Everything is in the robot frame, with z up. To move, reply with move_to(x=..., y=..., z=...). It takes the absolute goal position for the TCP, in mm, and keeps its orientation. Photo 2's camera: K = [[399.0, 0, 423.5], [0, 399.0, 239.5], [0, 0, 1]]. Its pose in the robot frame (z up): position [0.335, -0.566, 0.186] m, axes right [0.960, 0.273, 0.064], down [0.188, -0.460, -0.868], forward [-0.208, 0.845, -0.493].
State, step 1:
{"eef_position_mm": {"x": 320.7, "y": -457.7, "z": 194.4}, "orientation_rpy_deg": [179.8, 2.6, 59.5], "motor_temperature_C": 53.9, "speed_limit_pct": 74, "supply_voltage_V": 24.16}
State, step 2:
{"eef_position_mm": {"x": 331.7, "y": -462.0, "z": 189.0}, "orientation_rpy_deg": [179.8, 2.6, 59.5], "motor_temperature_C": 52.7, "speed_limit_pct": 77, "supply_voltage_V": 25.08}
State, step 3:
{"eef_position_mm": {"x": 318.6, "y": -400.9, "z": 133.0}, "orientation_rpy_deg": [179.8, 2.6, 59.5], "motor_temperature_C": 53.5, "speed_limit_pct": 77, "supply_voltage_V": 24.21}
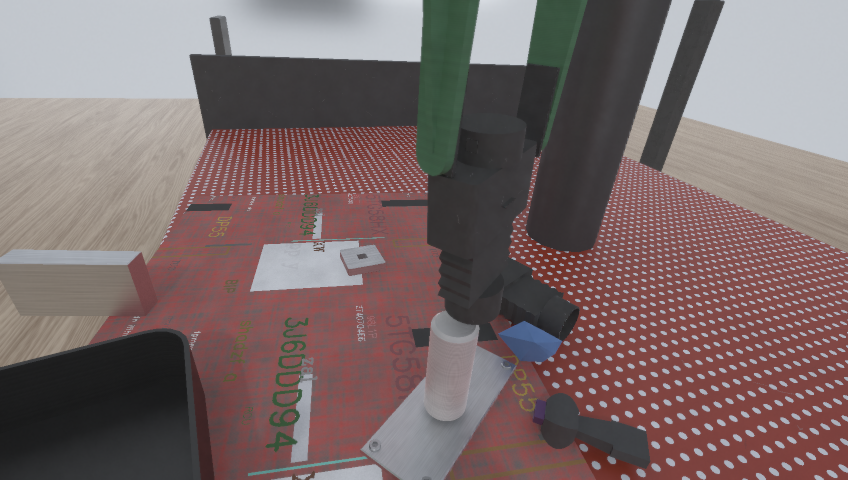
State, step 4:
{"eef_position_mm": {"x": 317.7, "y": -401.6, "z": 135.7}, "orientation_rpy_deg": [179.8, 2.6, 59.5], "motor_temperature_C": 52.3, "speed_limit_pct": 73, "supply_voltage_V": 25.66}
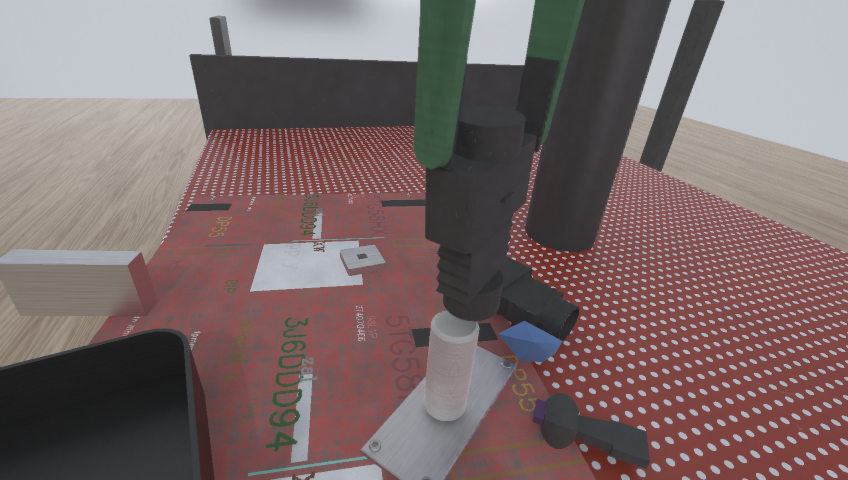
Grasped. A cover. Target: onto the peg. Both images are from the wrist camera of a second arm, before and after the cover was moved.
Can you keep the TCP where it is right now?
move_to(x=317.7, y=-401.6, z=135.7)

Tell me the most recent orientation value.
[179.8, 2.6, 59.5]

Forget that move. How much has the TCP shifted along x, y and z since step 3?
{"x": -0.9, "y": -0.7, "z": 2.7}
